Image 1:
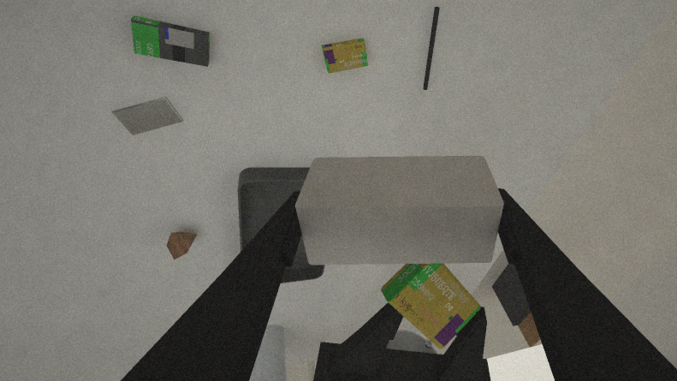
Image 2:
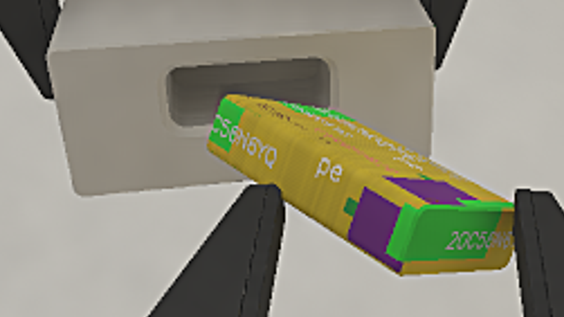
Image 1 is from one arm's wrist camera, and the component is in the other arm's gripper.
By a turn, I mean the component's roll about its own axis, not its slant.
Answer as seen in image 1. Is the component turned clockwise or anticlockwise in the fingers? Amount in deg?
Anticlockwise, 26.9°
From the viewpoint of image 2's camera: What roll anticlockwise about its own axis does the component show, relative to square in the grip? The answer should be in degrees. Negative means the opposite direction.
-26.9
